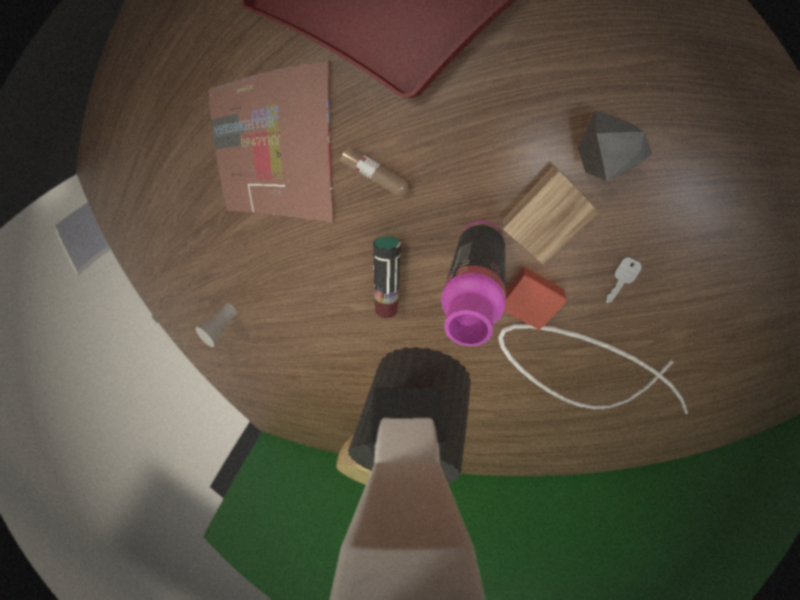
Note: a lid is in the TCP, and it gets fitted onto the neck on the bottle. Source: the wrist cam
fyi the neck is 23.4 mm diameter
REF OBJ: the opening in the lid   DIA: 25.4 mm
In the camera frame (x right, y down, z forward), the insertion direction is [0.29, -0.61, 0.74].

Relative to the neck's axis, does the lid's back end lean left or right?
Right

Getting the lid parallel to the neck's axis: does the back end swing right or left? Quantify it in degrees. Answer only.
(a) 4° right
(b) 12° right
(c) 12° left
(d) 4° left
d

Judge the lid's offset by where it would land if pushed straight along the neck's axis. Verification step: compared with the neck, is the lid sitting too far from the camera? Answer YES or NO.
NO

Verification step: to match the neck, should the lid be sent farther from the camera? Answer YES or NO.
YES

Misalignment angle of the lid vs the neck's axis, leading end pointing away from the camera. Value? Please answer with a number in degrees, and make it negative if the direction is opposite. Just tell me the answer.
0
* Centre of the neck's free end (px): (468, 329)
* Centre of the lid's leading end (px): (423, 378)
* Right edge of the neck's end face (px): (490, 335)
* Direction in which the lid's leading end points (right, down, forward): [0.21, -0.62, 0.75]
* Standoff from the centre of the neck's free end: 45 mm
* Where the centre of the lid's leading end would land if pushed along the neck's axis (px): (448, 296)
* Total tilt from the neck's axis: 4°
